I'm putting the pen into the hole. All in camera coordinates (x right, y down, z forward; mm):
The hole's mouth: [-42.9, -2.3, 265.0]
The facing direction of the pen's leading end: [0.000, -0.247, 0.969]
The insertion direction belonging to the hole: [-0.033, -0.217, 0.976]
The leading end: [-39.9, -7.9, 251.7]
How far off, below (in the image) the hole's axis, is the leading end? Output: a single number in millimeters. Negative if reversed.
-8
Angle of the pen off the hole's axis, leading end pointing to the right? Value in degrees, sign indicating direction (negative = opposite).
1.9
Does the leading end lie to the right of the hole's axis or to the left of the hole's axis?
right
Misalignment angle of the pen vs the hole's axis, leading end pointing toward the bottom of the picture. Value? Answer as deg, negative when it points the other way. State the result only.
-1.8
